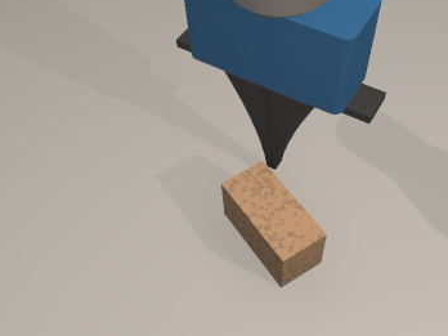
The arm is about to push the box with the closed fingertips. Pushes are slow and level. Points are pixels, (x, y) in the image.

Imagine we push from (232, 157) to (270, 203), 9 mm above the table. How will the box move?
It slides, and turns clockwise by about 15° (seen from above).
